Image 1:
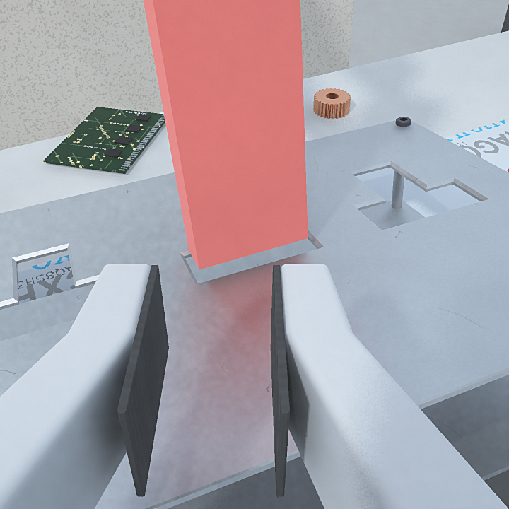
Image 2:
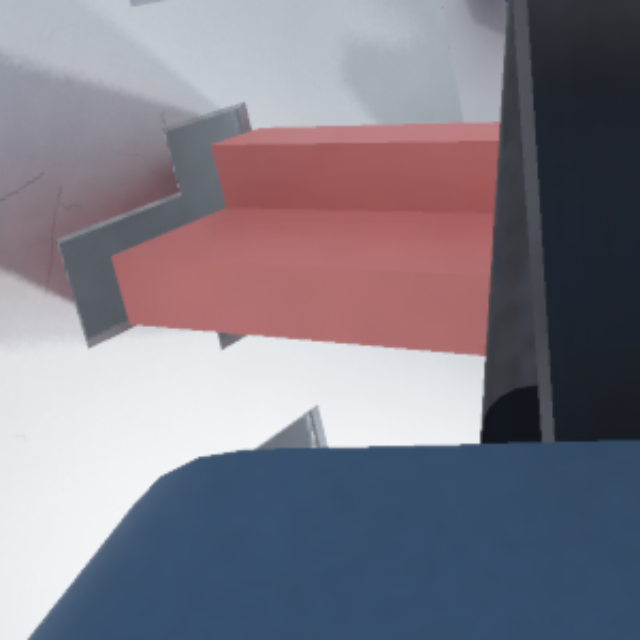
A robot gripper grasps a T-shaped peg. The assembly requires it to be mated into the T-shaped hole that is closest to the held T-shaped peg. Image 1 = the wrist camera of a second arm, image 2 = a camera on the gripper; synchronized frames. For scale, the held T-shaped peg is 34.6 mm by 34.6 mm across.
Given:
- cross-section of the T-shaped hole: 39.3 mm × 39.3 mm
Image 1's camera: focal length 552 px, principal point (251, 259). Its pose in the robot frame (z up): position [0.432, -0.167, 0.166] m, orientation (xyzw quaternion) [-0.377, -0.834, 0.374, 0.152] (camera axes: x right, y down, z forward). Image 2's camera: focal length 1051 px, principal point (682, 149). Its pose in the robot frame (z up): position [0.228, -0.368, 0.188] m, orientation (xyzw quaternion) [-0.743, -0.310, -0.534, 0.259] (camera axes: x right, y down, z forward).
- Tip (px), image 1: (235, 226)
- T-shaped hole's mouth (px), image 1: (238, 232)
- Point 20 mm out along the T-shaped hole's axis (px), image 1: (232, 177)
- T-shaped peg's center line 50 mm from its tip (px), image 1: (216, 68)
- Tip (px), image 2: (207, 250)
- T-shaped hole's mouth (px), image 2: (181, 247)
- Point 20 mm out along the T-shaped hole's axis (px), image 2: (267, 250)
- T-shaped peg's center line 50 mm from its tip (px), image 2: (443, 261)
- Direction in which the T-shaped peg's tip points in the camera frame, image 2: [-0.91, 0.01, 0.42]
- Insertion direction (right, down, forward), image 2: [-0.91, 0.02, 0.42]
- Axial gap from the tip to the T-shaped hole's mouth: 4 mm
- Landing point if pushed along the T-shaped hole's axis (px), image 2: (192, 250)
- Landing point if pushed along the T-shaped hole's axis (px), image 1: (236, 236)
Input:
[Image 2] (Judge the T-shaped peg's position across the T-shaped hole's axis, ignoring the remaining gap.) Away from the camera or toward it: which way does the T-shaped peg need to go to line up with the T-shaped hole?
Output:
toward
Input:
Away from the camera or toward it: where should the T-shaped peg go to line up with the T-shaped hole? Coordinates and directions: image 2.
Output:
Toward it
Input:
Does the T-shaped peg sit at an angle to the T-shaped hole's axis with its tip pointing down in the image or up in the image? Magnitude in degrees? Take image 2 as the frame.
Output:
0°
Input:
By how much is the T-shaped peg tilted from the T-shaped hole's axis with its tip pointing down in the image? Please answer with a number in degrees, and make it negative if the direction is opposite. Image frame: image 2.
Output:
0
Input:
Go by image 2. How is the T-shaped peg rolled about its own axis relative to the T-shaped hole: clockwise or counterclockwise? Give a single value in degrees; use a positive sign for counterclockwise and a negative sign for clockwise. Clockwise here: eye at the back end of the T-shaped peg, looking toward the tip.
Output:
0
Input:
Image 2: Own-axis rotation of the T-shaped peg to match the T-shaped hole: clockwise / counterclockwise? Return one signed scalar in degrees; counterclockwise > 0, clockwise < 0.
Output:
0
